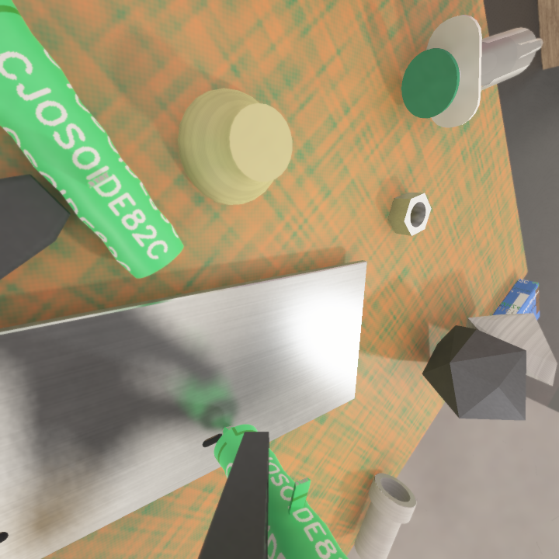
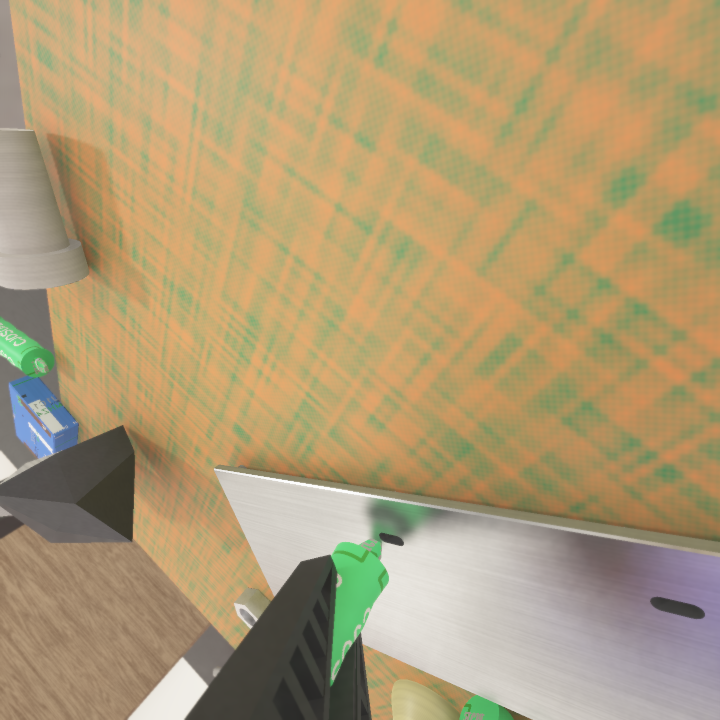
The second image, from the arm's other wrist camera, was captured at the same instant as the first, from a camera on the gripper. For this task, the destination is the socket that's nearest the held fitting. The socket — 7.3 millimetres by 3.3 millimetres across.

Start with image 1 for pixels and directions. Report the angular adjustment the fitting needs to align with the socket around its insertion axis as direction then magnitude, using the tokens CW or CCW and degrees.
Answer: CCW 13
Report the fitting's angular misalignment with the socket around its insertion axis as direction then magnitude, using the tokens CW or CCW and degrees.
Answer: CW 13
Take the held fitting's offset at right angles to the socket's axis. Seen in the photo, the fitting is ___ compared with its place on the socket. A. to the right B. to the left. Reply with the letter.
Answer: A
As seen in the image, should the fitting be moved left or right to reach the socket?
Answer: Left
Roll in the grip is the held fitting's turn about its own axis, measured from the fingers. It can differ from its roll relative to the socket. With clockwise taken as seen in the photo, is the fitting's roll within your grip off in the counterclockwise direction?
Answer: No
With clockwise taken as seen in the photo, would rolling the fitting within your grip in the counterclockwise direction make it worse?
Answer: No
